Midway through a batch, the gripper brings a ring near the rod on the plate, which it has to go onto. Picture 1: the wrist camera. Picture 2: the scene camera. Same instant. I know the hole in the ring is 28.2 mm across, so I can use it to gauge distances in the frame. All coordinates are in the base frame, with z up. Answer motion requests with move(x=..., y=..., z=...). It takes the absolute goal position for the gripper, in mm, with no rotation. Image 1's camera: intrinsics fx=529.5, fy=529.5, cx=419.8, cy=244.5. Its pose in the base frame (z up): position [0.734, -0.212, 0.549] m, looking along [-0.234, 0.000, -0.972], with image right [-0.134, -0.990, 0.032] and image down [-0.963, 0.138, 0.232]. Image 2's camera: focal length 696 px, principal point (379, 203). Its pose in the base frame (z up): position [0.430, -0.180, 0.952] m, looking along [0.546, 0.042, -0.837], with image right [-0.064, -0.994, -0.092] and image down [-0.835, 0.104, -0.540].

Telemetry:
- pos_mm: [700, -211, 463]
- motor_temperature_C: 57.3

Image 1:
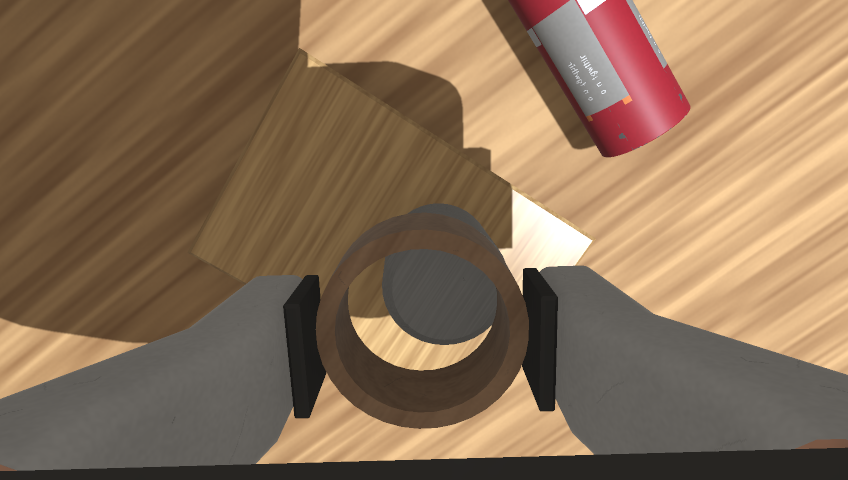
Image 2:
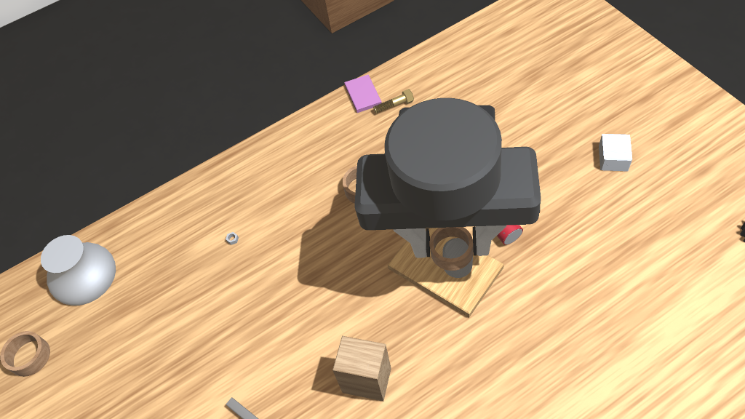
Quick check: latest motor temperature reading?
57.3 C
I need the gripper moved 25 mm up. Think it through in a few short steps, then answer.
Now at [700, -211, 463]
Move by [0, 0, 25]
x: 700 + 0 = 700
y: -211 + 0 = -211
z: 463 + 25 = 488
So: move(x=700, y=-211, z=488)
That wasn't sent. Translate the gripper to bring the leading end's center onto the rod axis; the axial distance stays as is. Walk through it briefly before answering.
Now at [700, -211, 463]
Move by [2, -5, 0]
x: 700 + 2 = 702
y: -211 - 5 = -216
z: 463 + 0 = 463
So: move(x=702, y=-216, z=463)
